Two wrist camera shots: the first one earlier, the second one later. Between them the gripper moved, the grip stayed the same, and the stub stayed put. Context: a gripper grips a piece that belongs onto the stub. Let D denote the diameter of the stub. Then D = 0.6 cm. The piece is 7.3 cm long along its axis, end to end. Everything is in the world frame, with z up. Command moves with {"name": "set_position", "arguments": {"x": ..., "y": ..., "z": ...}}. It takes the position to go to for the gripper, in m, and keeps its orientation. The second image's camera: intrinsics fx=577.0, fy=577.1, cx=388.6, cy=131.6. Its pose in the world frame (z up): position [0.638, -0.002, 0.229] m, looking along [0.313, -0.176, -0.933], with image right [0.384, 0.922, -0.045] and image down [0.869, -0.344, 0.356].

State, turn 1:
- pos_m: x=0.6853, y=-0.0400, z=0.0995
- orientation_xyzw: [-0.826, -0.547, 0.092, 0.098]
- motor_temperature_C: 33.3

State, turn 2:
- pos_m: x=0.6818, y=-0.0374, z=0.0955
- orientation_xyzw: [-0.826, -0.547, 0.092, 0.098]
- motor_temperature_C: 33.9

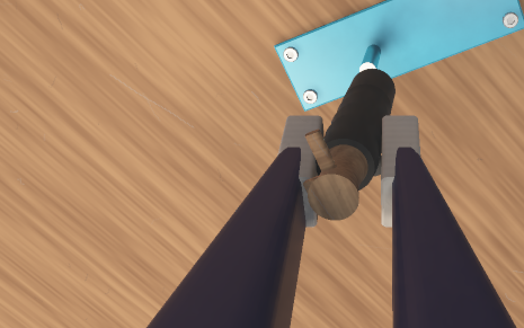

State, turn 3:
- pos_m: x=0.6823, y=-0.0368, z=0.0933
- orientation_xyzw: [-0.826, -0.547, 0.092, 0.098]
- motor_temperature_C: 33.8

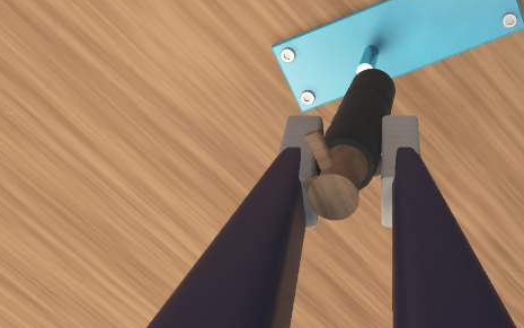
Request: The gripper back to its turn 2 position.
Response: {"name": "set_position", "arguments": {"x": 0.6818, "y": -0.0374, "z": 0.0955}}
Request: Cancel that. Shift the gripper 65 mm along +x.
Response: {"name": "set_position", "arguments": {"x": 0.7473, "y": -0.0368, "z": 0.0933}}
